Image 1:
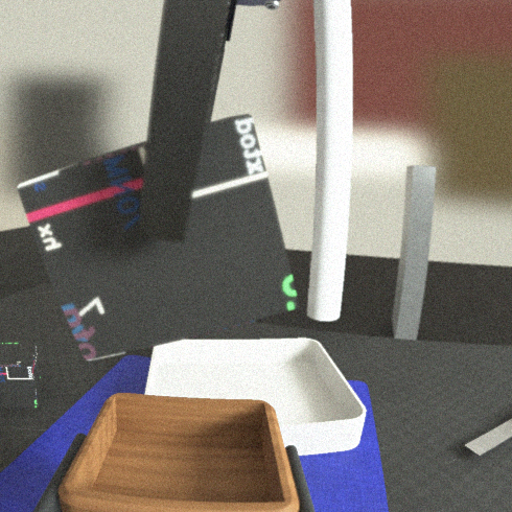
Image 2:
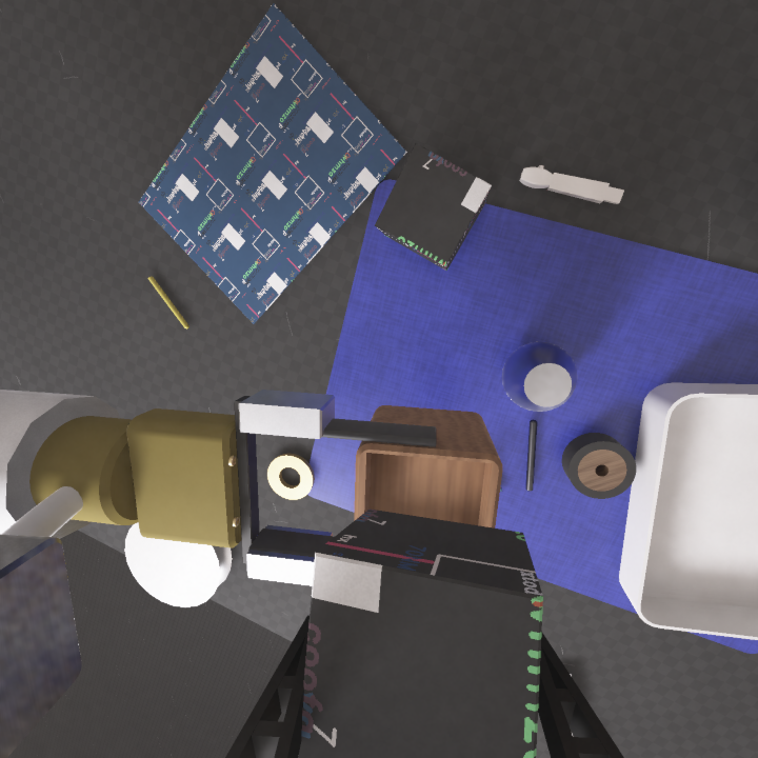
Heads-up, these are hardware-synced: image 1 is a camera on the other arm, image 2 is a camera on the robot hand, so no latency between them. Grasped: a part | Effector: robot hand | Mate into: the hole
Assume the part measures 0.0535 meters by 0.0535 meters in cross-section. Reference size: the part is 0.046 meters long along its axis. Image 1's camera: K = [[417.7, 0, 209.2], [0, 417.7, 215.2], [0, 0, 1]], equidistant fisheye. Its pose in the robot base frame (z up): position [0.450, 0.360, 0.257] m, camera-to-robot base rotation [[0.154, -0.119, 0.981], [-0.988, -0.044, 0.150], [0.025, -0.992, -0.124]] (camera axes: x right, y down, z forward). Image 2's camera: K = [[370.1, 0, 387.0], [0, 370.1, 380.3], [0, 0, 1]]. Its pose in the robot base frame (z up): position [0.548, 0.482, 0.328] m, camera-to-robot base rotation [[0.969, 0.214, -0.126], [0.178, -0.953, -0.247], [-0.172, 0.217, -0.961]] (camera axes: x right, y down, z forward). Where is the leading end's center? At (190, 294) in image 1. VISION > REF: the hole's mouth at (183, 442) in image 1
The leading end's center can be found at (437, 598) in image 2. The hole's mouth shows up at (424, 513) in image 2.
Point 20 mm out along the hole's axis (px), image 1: (184, 388)
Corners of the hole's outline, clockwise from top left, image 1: (115, 395), (264, 403), (285, 501), (69, 487)
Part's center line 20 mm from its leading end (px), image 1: (170, 231)
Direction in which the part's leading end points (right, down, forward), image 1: [0.27, 0.94, 0.22]
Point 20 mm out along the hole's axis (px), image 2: (423, 540)
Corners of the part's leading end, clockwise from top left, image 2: (371, 510), (521, 533), (512, 699), (359, 658)
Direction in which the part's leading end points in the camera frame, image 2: [0.26, 0.09, 0.96]
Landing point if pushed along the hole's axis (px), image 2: (434, 516)
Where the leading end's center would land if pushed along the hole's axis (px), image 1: (187, 434)
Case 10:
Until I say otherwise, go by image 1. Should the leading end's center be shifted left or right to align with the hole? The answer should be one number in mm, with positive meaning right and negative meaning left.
-1
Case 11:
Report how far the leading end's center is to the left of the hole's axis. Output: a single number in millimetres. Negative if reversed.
-1
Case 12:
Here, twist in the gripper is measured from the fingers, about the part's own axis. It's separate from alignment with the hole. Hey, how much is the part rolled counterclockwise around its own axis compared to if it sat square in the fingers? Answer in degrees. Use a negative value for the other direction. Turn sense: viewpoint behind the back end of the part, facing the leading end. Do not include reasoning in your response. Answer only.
-4
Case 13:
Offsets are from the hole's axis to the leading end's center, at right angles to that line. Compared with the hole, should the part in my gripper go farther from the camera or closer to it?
It should go closer to the camera.
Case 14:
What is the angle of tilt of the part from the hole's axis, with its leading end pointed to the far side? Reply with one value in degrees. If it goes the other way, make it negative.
+9
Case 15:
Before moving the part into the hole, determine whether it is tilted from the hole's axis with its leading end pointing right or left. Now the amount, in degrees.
18° right
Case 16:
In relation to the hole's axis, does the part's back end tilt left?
Yes
